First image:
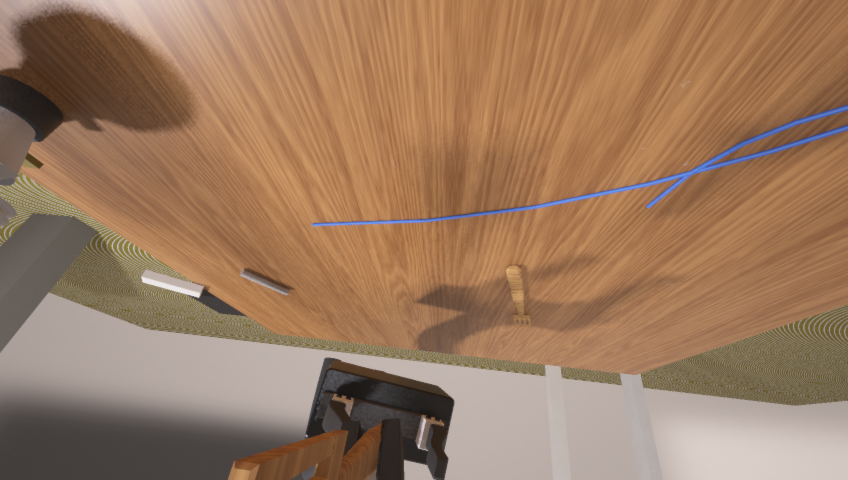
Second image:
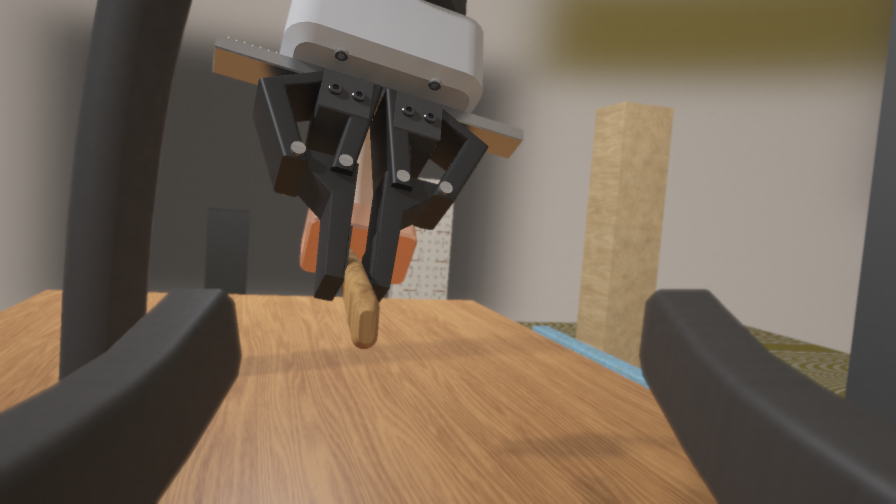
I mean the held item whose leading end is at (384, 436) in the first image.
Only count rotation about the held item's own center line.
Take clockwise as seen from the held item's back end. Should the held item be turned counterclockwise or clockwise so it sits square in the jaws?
Counterclockwise
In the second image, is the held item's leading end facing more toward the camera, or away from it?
Toward
